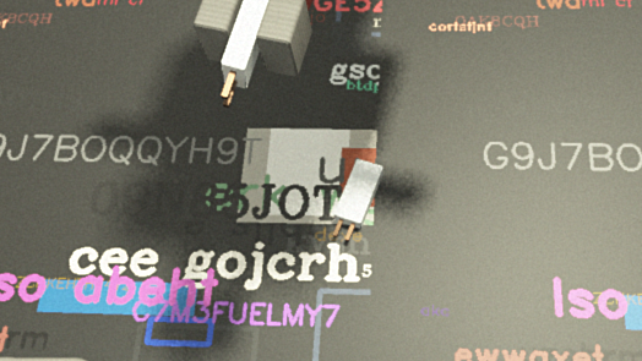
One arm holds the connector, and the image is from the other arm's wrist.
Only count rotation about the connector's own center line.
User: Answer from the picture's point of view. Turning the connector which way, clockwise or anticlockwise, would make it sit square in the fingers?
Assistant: anticlockwise

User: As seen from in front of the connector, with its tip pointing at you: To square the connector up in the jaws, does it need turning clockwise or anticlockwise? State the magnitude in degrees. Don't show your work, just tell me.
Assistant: anticlockwise, 8°

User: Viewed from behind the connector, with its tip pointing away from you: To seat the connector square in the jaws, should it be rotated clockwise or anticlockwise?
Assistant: clockwise

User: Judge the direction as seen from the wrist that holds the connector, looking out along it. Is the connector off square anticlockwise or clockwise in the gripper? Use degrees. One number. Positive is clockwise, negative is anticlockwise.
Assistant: -8

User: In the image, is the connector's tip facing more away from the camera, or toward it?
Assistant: toward
